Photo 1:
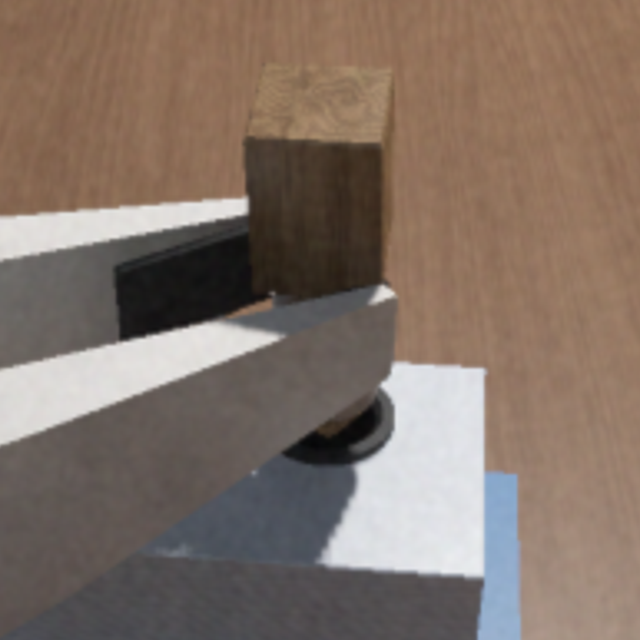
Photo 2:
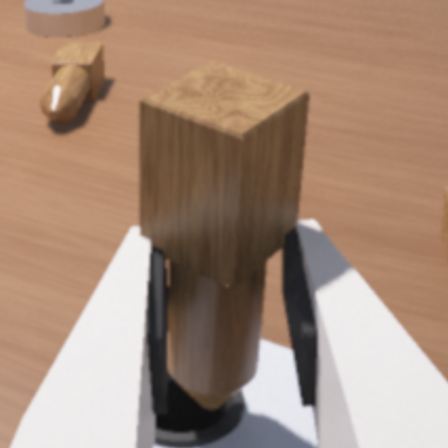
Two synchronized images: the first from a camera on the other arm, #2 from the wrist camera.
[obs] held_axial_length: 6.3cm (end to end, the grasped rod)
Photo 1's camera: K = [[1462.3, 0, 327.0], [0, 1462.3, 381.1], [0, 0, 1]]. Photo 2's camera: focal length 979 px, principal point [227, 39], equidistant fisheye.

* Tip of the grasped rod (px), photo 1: [328, 426]
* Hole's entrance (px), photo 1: [327, 411]
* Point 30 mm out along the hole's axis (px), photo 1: [330, 263]
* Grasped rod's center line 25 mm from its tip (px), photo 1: [325, 312]
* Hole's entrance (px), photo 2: [183, 400]
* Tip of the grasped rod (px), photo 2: [211, 401]
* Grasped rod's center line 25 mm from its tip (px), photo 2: [216, 295]
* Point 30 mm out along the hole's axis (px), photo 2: [175, 265]
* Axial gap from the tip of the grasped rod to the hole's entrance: 2 mm
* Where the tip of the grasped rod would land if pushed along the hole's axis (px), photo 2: [211, 409]
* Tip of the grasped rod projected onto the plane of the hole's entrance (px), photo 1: [328, 435]

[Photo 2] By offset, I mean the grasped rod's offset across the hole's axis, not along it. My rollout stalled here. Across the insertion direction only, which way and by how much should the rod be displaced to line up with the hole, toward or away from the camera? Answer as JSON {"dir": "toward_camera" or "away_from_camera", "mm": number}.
{"dir": "away_from_camera", "mm": 3}

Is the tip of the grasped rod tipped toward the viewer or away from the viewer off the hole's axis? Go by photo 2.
Away

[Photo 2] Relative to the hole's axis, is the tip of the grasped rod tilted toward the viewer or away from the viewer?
Away

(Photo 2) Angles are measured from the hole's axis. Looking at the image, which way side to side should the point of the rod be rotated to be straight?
Right

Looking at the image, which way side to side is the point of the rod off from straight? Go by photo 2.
Left
